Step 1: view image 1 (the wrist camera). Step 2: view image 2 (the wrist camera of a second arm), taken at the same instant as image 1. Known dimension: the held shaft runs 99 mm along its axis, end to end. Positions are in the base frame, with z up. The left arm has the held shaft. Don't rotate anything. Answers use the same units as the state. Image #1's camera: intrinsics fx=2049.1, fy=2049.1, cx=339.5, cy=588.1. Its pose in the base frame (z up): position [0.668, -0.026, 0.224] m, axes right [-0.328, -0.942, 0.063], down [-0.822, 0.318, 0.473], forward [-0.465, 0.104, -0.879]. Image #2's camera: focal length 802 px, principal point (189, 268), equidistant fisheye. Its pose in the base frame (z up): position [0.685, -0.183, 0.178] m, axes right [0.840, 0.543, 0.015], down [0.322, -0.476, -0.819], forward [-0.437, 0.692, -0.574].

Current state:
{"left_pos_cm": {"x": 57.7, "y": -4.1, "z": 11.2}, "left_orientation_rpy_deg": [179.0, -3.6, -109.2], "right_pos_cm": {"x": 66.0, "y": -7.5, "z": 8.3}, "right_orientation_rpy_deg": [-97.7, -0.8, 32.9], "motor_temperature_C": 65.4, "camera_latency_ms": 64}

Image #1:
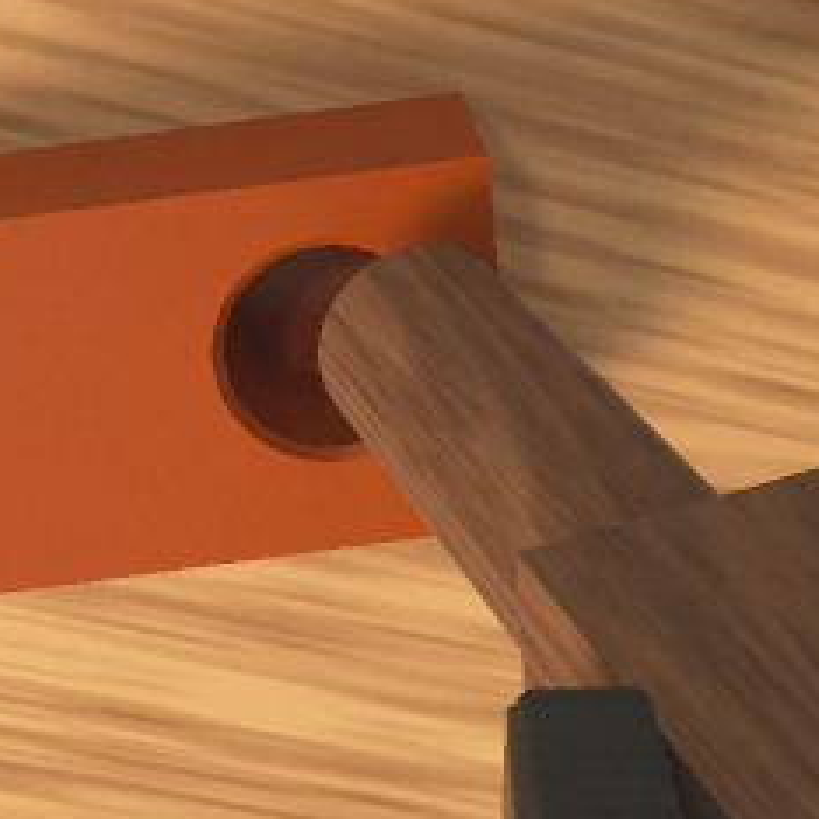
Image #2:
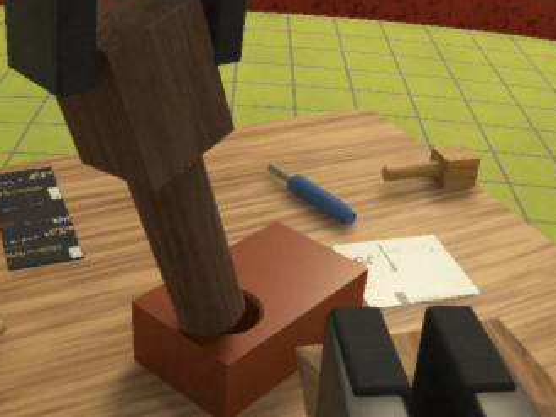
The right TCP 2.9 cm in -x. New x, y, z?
{"x": 63.1, "y": -7.5, "z": 8.3}

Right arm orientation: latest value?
[-97.7, -0.8, 32.9]
